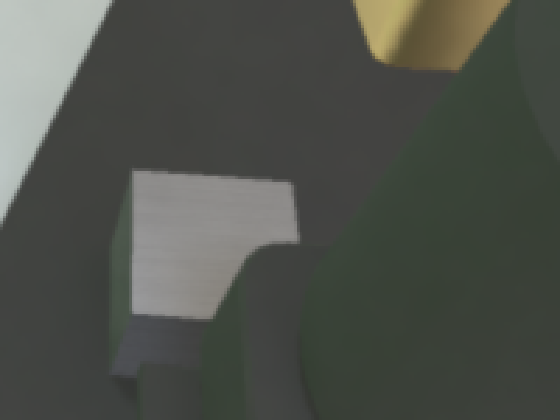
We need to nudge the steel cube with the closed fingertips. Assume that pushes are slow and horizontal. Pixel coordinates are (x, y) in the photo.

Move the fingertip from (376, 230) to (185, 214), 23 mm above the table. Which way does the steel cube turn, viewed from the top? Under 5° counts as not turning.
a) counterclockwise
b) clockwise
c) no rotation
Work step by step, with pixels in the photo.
In the photo, it goes mostly left.
The center of mass is at (197, 281). Projected to the push's height, it's at (199, 277).
The push's line passes above the center of mass.
Pushing left, above the center of mass, turns it counterclockwise.
Answer: a
